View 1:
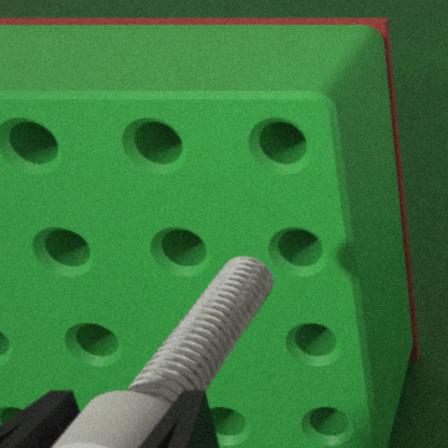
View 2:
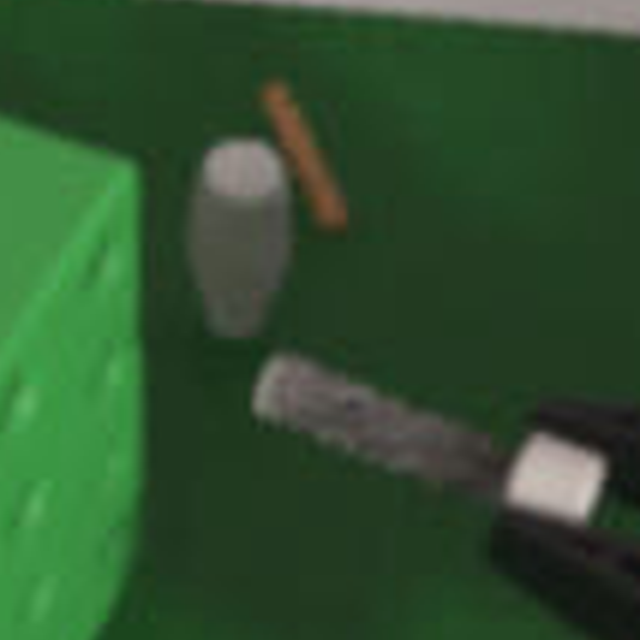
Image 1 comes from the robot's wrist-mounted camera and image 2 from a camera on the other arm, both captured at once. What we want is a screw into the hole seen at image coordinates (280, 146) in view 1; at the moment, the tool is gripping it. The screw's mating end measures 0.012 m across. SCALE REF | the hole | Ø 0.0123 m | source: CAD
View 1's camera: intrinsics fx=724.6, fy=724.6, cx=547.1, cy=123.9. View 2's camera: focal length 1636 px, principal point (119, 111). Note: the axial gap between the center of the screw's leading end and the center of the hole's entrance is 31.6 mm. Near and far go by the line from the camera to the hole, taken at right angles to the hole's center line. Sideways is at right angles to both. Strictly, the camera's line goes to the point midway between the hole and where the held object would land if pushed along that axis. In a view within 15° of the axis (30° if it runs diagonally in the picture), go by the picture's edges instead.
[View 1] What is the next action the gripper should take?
Tilt the screw's rear end 2.6° right, pivoting on its tip. Shift the screw 11 mm left and 14 mm toward the camera. Then slide it straight in.
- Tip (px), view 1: (249, 276)
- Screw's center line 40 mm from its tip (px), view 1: (153, 409)
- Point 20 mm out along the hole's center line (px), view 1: (251, 184)
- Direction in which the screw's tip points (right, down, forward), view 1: [0.05, -0.39, 0.92]
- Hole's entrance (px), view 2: (104, 264)
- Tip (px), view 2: (269, 383)
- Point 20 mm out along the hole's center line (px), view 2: (209, 303)
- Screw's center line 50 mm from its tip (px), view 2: (544, 495)
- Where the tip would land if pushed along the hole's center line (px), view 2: (108, 322)
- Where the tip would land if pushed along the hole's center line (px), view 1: (293, 205)
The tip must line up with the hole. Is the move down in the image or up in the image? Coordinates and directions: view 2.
Up
